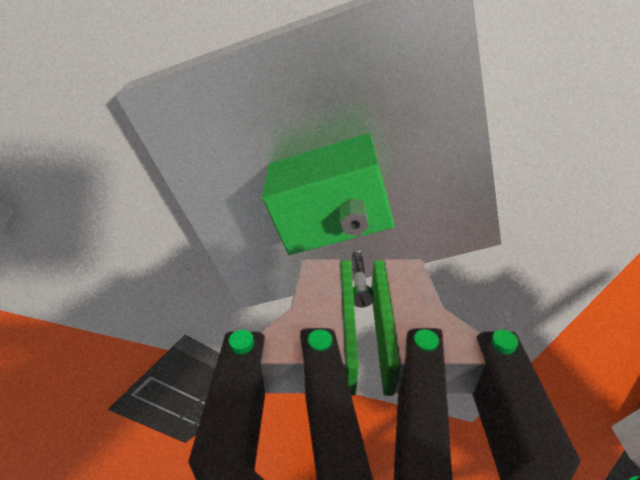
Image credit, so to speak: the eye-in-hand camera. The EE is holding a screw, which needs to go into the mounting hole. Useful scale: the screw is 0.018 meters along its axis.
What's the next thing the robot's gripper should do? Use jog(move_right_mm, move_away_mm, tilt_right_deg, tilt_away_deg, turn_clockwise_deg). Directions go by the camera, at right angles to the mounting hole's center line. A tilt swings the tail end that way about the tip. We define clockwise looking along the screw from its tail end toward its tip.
jog(0.3, 0.5, 0, 0, 0)
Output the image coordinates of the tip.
(357, 254)
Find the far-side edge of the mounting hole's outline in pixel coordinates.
(355, 229)
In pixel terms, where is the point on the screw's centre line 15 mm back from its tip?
(361, 291)
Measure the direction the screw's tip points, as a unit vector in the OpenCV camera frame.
[0.00, -0.58, 0.82]
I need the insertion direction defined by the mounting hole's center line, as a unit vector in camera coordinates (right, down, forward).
[0.00, -0.58, 0.82]
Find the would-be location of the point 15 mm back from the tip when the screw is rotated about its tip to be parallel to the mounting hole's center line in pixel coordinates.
(361, 291)
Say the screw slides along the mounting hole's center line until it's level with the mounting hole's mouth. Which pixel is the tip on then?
(353, 223)
